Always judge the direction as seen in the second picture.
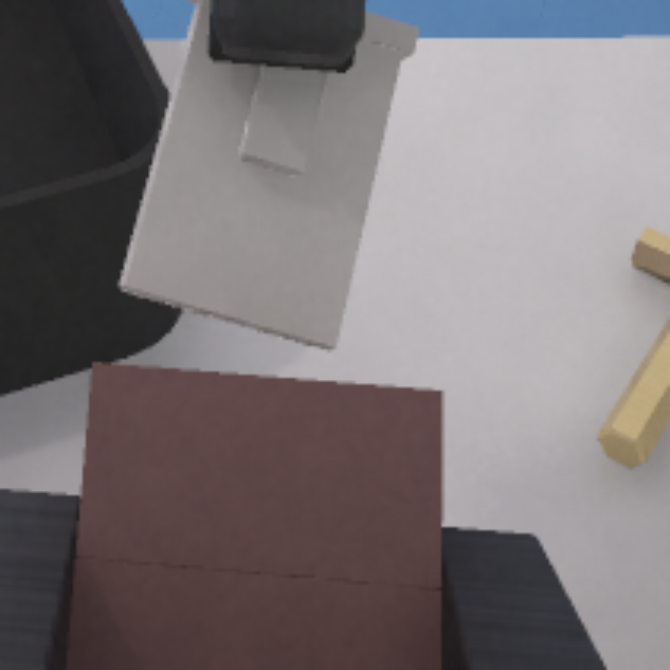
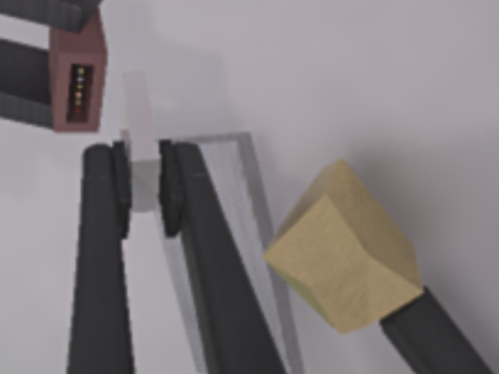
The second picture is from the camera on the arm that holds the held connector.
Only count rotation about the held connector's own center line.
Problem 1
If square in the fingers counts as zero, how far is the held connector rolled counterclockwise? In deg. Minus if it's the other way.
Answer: +5
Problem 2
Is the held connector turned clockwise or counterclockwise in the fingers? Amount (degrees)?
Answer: Counterclockwise, 5°
